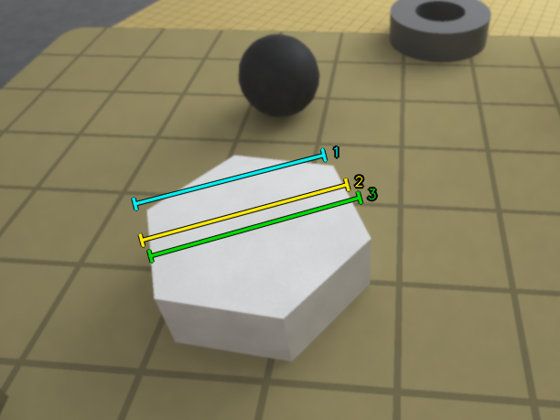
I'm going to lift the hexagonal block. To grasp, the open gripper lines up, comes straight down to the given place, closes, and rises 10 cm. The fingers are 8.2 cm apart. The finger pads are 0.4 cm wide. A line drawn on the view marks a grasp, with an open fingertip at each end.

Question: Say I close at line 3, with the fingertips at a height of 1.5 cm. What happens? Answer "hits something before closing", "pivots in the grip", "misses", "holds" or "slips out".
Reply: holds
